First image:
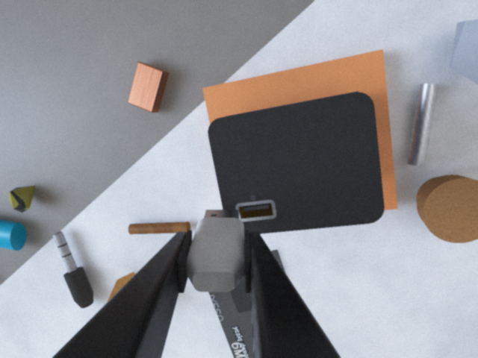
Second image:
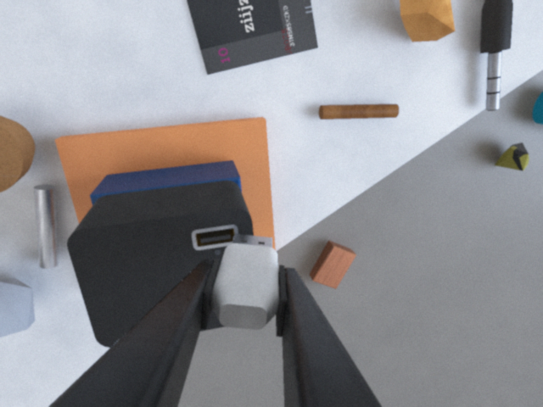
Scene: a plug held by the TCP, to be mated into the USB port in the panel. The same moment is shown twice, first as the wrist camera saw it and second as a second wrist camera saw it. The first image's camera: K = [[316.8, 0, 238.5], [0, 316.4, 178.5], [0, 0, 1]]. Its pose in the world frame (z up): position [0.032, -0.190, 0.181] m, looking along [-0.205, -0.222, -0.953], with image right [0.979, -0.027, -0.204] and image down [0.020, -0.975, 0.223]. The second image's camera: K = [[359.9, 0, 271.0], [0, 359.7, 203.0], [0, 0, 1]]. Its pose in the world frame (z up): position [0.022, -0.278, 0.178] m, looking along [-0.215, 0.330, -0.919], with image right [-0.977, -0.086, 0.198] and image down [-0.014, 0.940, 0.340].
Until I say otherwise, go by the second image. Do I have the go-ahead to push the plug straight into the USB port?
Not yet. Swing the plug's back end 10.5° right and 6.2° away from the camera, pivoting on its leading end. Roll it 10.9° counterclockwise, as seen from its back end. Move the plug 11 mm left and 2 mm towards the camera. Then push it straight in.
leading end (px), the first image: x=222, y=214
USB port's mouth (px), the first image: x=255, y=210
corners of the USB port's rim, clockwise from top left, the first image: x=238, y=206, x=271, y=202, x=273, y=215, x=240, y=218
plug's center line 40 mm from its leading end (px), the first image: x=214, y=279
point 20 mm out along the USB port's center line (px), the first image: x=245, y=231
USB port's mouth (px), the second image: x=215, y=237
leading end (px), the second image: x=252, y=241
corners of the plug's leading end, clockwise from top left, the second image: x=234, y=233, x=272, y=237, x=270, y=250, x=233, y=246
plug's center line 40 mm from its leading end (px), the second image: x=243, y=313
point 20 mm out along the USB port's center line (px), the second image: x=219, y=268
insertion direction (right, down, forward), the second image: [-0.20, -0.34, 0.92]
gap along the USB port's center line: 5 mm
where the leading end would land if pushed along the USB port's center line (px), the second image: x=250, y=235
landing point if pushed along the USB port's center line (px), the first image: x=225, y=210

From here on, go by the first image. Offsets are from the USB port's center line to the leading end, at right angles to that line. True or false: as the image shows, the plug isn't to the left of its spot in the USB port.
False

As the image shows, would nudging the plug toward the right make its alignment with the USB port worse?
No
